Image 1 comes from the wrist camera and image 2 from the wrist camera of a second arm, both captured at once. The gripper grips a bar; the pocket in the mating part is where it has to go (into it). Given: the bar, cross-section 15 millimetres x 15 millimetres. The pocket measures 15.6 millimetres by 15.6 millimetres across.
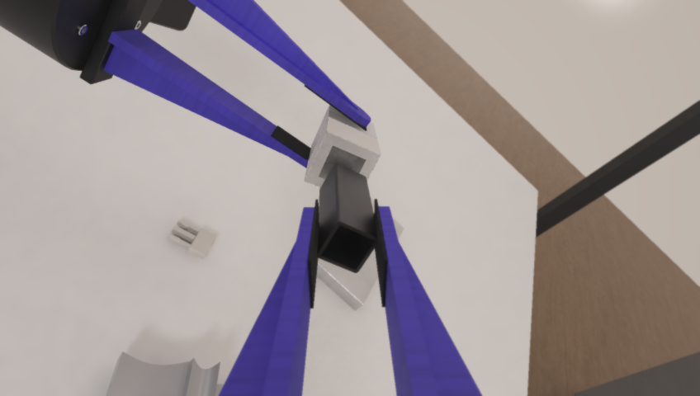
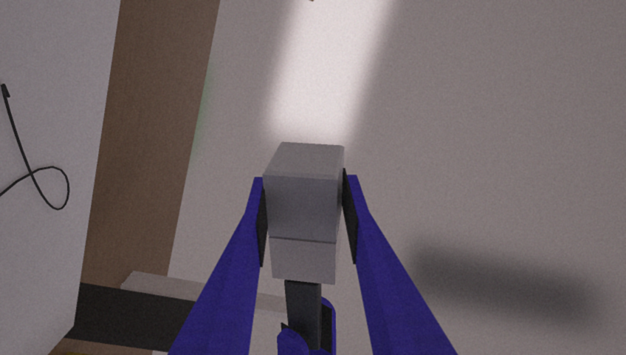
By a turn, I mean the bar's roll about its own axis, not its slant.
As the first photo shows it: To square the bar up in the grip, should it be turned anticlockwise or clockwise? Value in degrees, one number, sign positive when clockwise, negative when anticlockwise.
-29
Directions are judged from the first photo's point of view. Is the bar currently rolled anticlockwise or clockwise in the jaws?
Clockwise
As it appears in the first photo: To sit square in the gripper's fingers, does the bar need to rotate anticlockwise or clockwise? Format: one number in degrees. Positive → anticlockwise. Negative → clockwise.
29
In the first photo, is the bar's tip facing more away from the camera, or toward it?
Away
